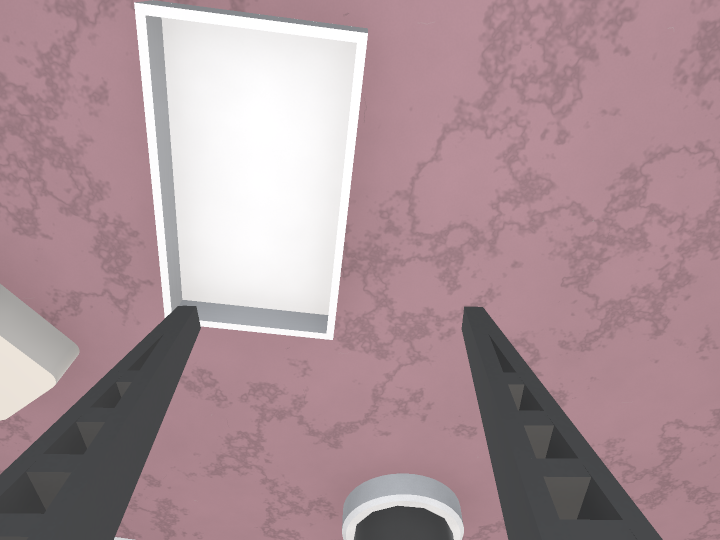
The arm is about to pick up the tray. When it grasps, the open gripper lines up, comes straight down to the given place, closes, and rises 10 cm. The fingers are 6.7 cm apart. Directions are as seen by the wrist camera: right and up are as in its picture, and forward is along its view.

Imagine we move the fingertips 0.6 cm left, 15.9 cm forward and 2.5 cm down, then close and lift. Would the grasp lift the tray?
No
